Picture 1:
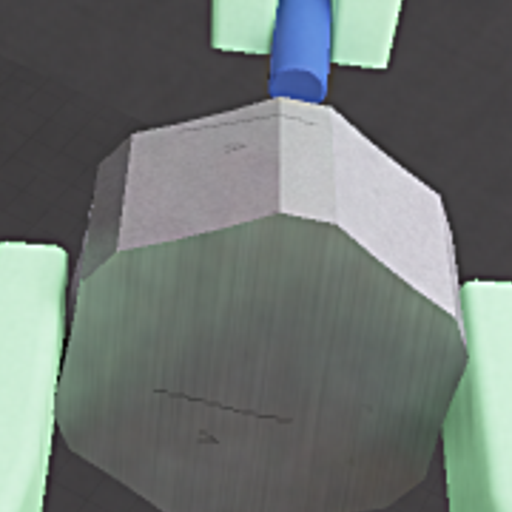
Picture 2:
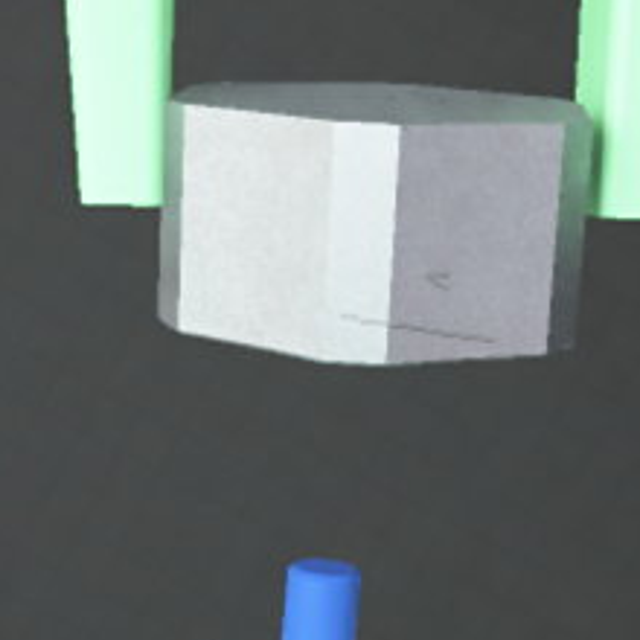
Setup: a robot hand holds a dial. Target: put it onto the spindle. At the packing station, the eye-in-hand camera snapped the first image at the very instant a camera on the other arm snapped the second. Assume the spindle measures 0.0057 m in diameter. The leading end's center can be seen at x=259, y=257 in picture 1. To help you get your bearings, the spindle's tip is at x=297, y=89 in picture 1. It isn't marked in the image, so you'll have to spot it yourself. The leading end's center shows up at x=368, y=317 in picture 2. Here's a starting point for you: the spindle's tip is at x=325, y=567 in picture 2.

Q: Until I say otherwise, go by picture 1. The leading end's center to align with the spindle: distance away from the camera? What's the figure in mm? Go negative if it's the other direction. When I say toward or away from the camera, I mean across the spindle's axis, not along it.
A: -4.5
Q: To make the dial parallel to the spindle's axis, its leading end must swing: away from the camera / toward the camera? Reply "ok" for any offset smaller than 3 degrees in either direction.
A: toward
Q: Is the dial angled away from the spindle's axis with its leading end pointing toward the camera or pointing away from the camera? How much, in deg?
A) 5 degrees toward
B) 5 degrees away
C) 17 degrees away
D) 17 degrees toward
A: B
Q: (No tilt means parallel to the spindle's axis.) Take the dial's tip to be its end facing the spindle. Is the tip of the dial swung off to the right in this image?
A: No.
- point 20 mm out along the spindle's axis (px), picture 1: x=286, y=225
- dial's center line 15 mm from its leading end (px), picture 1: x=257, y=368
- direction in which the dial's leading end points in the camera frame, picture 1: [0.02, -0.49, 0.87]
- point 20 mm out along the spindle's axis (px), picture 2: x=348, y=315
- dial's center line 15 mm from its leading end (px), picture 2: x=379, y=127
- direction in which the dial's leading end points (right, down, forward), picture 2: [-0.04, 0.97, 0.26]
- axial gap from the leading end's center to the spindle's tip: 19.5 mm
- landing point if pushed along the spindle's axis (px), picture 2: x=346, y=554
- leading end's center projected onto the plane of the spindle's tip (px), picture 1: x=272, y=124
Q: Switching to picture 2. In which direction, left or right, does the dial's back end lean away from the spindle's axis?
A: left
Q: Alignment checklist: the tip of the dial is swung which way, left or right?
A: right
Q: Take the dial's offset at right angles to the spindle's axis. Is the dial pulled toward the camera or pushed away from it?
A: pushed
